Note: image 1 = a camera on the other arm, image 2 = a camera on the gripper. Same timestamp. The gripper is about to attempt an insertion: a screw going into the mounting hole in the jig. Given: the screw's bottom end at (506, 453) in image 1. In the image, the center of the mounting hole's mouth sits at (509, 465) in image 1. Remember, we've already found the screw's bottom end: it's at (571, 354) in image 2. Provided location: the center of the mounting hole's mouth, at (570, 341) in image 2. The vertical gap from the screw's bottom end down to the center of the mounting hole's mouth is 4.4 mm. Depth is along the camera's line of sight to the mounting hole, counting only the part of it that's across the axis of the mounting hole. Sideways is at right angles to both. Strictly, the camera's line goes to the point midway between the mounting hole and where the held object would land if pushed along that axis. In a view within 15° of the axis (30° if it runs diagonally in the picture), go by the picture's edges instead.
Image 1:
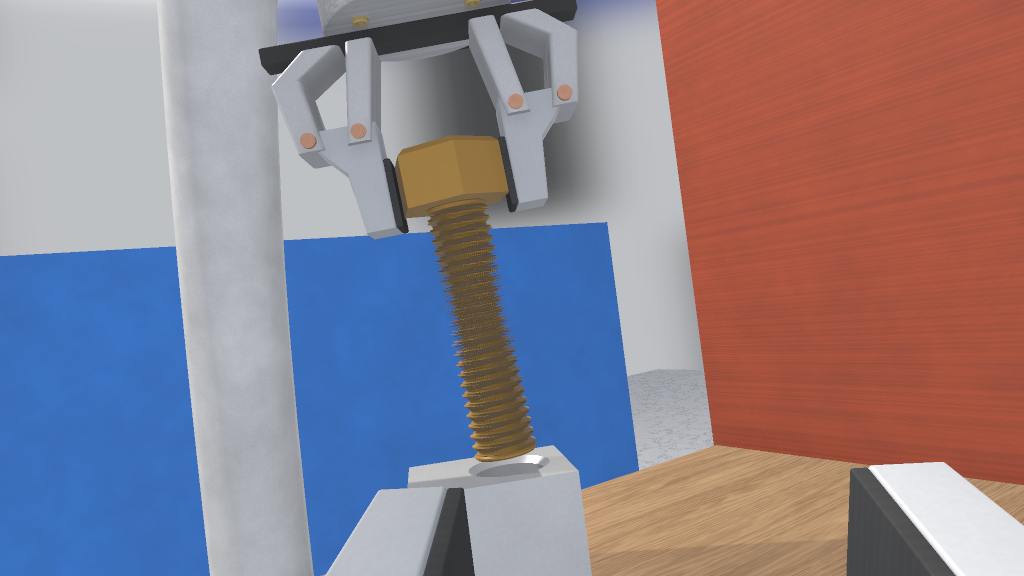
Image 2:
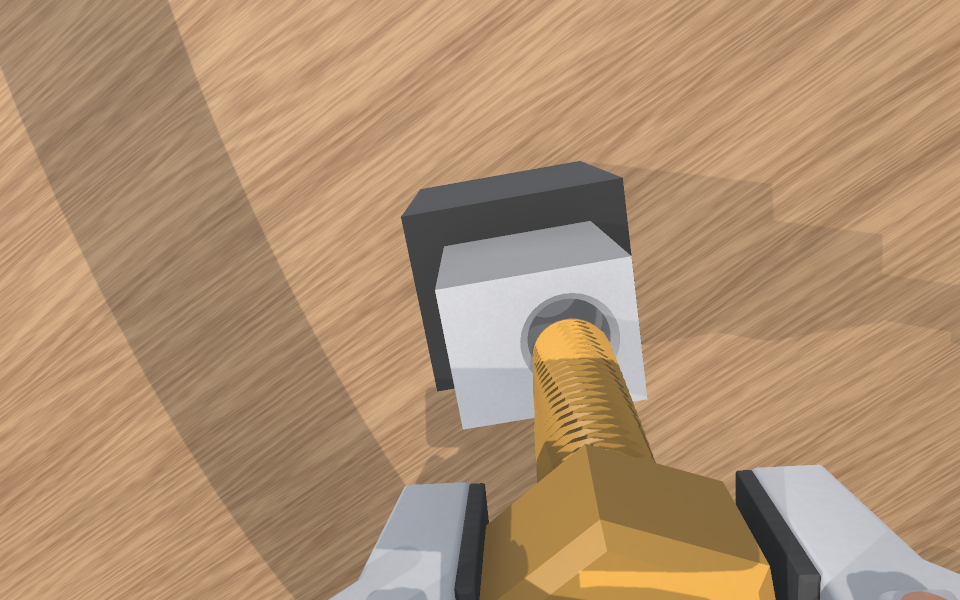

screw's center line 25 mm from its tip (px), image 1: (489, 373)
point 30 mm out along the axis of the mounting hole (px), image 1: (497, 369)
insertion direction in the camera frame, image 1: [0.12, 0.99, -0.02]
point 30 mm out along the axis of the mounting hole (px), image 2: (591, 389)
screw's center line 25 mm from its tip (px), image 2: (580, 396)
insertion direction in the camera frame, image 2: [-0.01, -0.27, 0.96]
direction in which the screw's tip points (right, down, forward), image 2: [0.06, -0.27, 0.96]
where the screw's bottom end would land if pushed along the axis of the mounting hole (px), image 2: (568, 348)
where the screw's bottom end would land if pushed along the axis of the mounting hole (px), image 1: (507, 467)

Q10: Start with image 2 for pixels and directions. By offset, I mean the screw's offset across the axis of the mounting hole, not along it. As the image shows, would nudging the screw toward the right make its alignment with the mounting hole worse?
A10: No

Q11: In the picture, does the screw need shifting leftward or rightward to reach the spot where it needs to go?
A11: It needs shifting rightward.

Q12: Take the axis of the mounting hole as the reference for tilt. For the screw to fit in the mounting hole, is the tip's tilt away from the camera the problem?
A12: Yes

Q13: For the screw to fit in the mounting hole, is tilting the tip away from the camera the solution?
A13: No

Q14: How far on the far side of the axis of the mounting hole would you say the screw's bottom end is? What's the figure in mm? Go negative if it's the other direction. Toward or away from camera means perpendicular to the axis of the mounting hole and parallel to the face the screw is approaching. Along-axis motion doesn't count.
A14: 1.7

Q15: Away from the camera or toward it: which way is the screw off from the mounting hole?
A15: away

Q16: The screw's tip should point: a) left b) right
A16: a

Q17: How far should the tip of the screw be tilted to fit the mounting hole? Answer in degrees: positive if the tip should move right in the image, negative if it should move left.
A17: -4°

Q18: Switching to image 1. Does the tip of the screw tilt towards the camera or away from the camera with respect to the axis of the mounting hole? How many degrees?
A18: 0°

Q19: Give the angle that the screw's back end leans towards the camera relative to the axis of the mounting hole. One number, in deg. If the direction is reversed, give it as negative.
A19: 0
